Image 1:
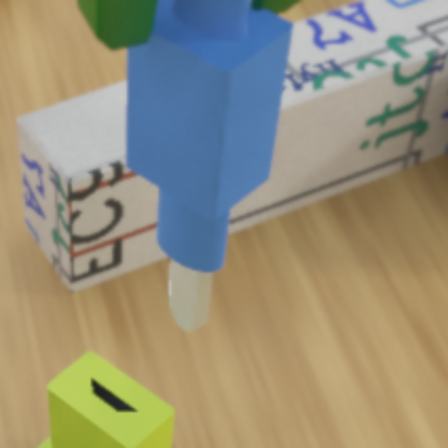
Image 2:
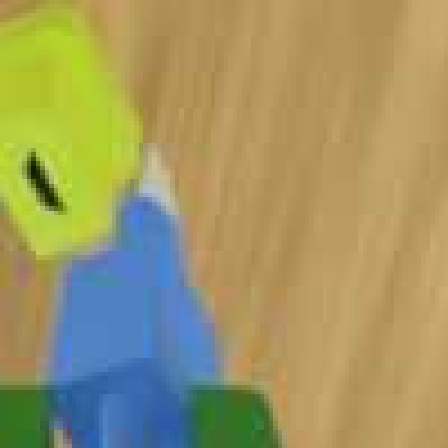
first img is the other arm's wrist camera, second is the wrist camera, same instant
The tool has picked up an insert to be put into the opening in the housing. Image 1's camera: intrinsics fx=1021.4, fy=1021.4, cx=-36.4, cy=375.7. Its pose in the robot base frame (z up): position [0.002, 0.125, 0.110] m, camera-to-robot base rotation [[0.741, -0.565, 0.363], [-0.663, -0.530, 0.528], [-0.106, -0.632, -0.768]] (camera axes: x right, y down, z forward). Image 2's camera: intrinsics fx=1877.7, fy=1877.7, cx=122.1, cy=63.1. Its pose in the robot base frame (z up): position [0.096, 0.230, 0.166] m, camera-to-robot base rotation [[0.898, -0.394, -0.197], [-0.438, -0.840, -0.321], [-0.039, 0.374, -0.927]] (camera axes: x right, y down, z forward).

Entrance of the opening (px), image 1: [109, 398]
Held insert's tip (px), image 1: [183, 327]
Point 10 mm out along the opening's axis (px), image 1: [109, 338]
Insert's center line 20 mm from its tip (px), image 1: [194, 194]
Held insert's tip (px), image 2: [158, 163]
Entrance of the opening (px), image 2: [41, 184]
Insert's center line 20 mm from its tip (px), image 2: [146, 287]
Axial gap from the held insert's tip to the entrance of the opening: 3.5 mm
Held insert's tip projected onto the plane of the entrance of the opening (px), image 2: [159, 145]
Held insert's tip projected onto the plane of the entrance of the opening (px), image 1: [181, 348]

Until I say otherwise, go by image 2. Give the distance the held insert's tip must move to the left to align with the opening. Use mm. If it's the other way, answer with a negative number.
9.6

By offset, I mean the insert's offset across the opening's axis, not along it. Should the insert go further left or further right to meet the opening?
left

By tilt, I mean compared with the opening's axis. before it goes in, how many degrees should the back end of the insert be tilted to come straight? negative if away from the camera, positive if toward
+2°

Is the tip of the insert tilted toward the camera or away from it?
toward

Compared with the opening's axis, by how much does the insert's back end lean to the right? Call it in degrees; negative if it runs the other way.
-1

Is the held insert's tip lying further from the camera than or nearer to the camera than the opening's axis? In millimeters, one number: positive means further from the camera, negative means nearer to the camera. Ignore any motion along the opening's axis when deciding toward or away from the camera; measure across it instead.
-5.0

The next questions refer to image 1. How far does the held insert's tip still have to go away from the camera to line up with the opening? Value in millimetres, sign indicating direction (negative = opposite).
-7.7
